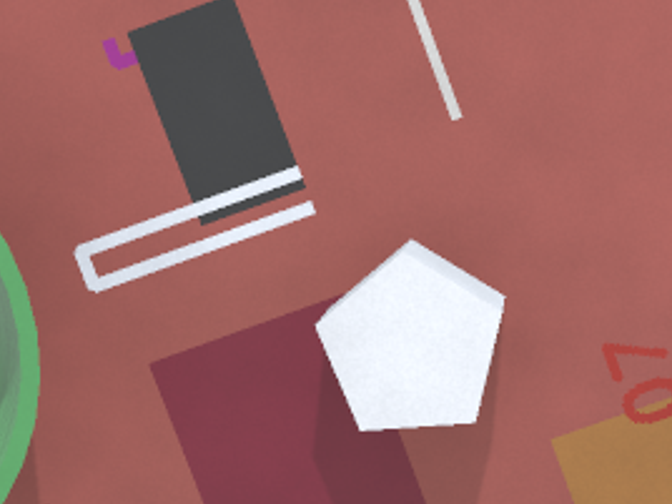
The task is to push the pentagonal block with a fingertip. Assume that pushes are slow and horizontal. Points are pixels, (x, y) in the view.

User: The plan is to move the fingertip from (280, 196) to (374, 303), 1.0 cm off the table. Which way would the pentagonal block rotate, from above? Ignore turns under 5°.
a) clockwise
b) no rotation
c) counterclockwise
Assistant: b
